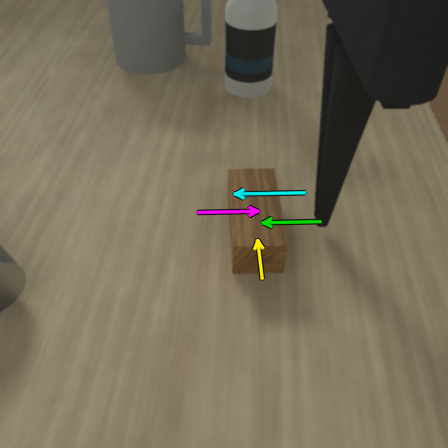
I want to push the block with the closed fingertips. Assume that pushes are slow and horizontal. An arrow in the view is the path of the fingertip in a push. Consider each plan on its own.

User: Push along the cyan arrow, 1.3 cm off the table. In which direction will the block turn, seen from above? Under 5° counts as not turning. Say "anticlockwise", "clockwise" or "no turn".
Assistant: anticlockwise

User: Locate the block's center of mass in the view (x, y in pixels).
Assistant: [254, 218]

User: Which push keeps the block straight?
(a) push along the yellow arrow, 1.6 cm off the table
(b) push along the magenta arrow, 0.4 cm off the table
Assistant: (a)
